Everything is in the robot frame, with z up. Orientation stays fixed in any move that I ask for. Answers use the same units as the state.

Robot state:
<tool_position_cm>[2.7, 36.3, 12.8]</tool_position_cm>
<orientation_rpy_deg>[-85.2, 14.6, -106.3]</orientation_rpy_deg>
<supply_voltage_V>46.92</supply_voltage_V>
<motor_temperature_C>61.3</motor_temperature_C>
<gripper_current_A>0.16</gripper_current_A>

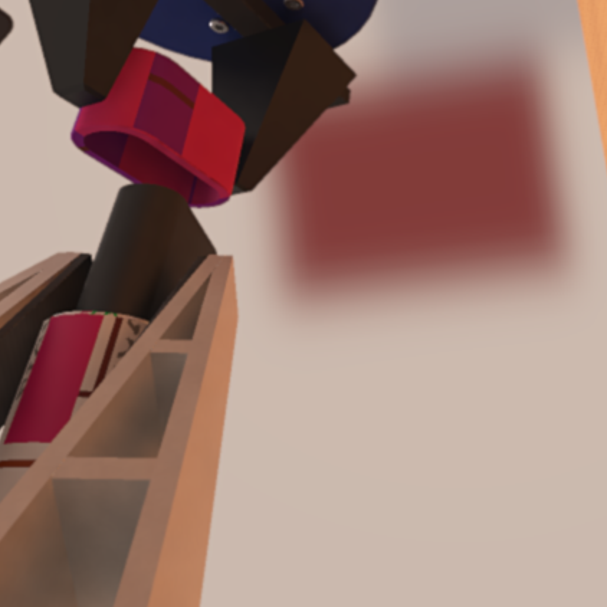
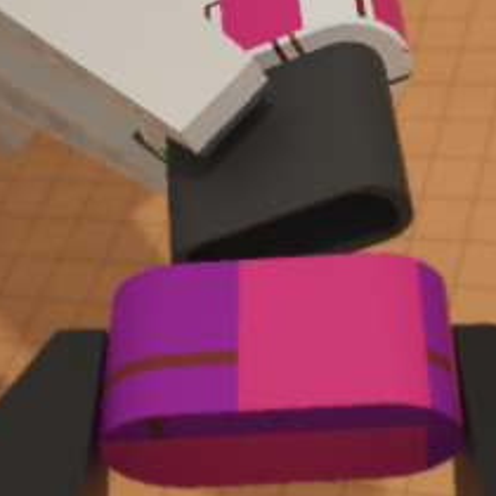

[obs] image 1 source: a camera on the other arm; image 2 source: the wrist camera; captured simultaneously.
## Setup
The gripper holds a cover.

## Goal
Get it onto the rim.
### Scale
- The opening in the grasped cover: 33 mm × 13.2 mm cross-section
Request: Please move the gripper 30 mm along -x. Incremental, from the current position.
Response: [-3.0, 0.0, 0.0]
